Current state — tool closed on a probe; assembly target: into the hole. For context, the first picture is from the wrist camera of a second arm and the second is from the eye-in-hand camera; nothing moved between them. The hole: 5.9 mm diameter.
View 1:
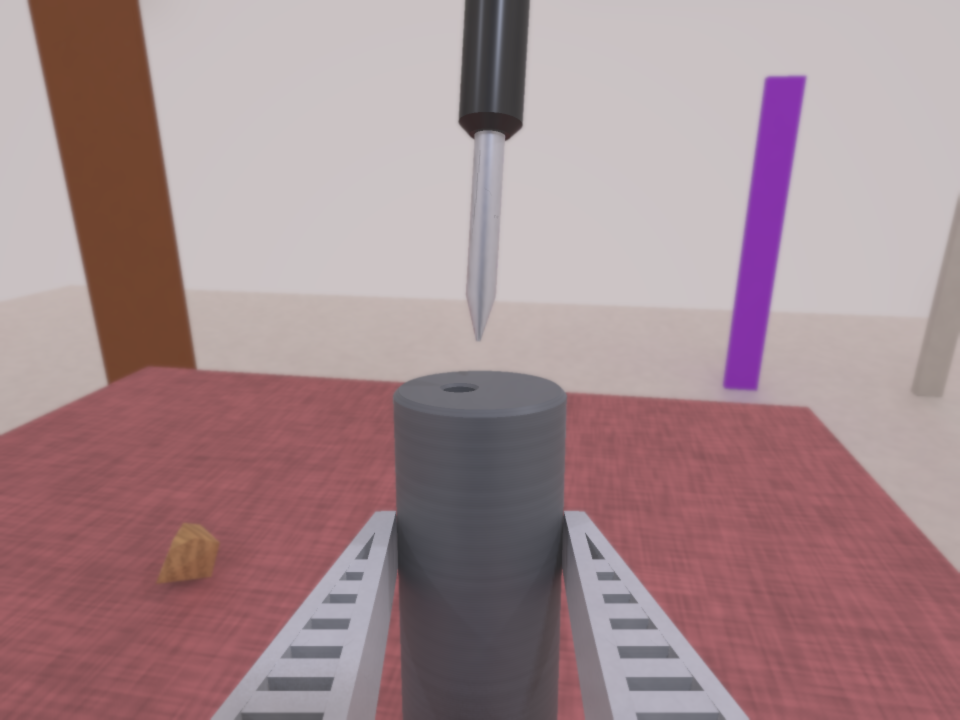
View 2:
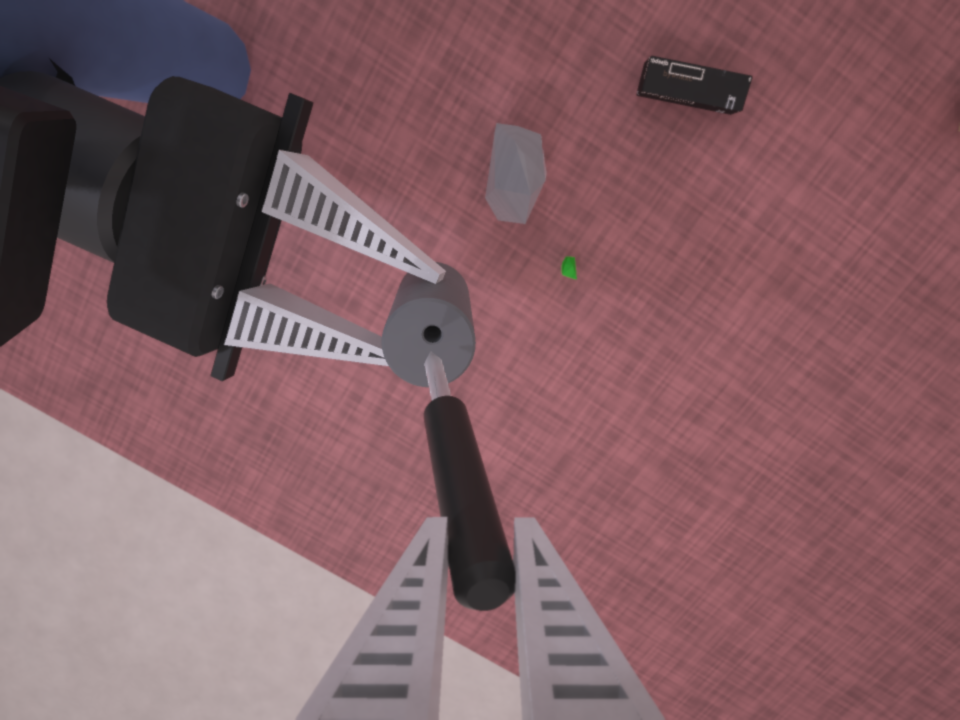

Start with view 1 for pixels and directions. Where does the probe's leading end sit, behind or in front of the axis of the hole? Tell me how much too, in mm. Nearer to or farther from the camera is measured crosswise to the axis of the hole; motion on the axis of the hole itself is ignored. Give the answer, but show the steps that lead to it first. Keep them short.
View 1: tip at (478, 341), hole at (459, 387)
View 2: tip at (430, 352), hole at (432, 334)
Let g be the gap along the axis, d the offset away from view 1's camera, and s the offset to the right in view 1
s ≈ 3.4 mm
In view 1 it looks 8.1 mm out along the axis: 0.97 g + 0.24 d = 8.1
In view 2 it looks 0.0 mm across the axis (right is positive): 0.97 d - 0.25 s = 0.0
Solving: g = 8.1 mm, d = 0.9 mm
=> behind, 0.9 mm
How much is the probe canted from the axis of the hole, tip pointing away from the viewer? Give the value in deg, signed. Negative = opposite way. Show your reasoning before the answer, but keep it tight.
If it were straight, the probe would be seen about 81° from end-on
It's seen about 90° from end-on
Its rear end leans 90 - 81 = 9° away from the viewer, so its tip points toward the viewer
=> -9
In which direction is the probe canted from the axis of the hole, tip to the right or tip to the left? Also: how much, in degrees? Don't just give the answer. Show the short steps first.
Tip at (478, 341)
50 mm back along its center line: (494, 53)
If it were straight, that would be at (478, 33)
The difference has a component of 17.9 px to the right
At about 6.0 px/mm, that's 17.9 / 6.0 = 3.0 mm
Its rear end leans asin(3.0 / 50) = 3° that way, so its tip points to the left
=> left, 3 degrees
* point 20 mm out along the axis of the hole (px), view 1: (458, 273)
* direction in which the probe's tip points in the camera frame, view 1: [-0.06, 1.00, 0.04]
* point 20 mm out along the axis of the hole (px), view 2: (430, 354)
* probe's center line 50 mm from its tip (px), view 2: (451, 441)
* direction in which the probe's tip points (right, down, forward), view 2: [-0.17, -0.43, 0.89]
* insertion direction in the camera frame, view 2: [-0.05, -0.33, 0.94]
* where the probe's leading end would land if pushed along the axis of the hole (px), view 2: (431, 344)
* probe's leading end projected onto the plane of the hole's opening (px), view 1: (478, 386)
